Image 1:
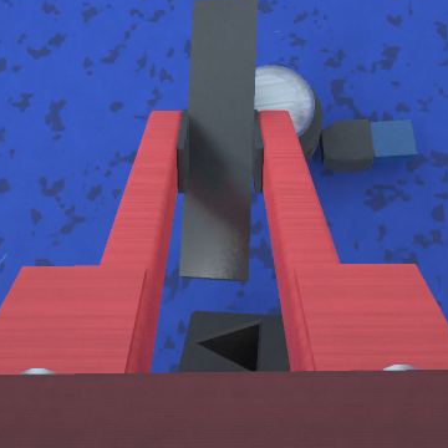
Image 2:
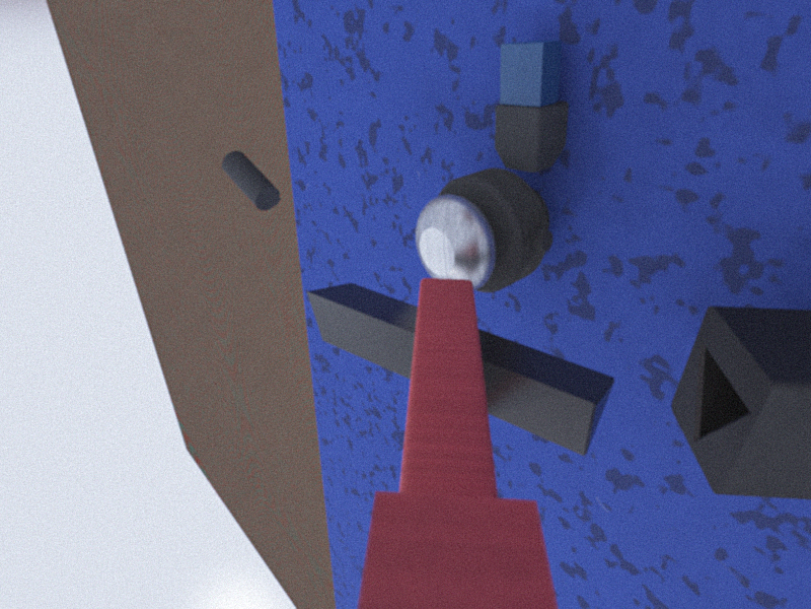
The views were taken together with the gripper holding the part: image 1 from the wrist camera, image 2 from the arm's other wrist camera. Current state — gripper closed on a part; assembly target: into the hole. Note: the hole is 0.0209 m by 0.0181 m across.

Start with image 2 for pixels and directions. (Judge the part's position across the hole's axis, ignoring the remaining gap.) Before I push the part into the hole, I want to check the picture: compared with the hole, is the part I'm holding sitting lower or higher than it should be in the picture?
lower

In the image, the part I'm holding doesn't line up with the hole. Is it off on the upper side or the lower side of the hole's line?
lower

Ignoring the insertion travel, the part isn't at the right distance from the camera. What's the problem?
It's too far from the camera.

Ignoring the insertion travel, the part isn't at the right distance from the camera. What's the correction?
Bring it closer to the camera.

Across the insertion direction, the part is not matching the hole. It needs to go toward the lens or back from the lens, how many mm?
Toward the lens, 3 mm.

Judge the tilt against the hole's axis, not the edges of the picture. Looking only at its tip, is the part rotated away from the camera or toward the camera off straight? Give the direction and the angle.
Toward the camera, 24°

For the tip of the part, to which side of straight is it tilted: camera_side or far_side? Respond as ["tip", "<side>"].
["tip", "camera_side"]

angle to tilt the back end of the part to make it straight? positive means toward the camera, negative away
+24°

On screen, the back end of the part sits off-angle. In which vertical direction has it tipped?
Up
